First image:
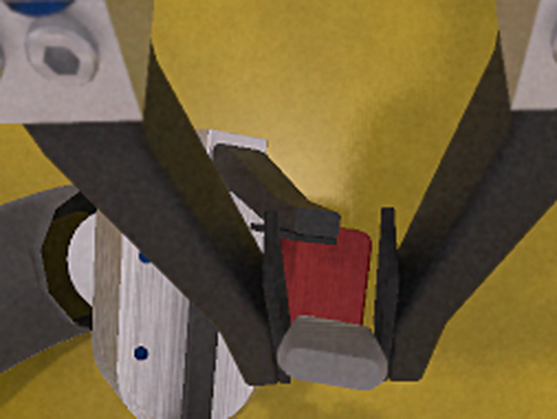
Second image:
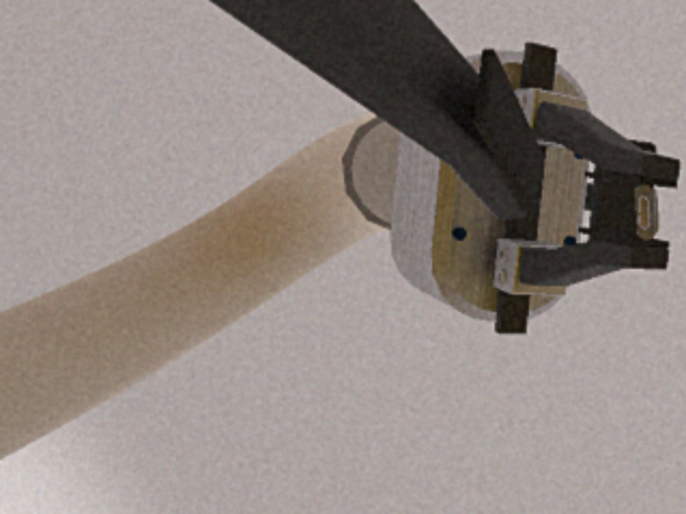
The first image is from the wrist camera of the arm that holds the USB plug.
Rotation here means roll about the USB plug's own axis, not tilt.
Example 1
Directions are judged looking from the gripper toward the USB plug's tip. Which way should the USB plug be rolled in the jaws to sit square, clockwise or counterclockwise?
counterclockwise
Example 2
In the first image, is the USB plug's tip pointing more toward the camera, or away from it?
away
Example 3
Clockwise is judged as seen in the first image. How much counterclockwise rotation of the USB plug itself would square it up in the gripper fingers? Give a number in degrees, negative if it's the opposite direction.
11
